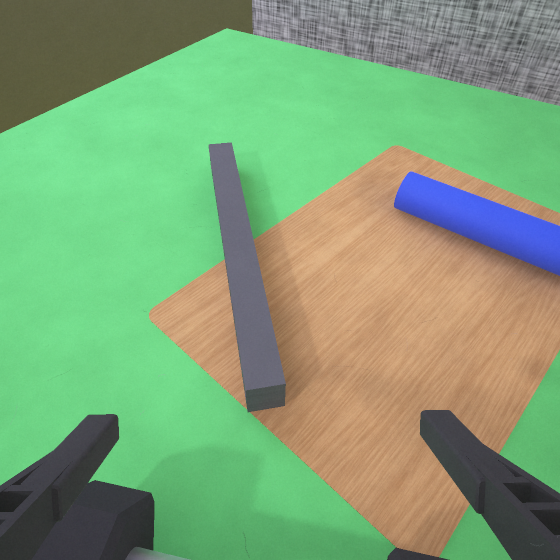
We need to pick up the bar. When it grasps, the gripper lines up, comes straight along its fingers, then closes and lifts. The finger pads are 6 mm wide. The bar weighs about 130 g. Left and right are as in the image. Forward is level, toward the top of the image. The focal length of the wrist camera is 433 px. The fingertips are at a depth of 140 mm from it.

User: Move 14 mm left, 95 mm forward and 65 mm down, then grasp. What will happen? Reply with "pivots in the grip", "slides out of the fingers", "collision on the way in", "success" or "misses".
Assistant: misses
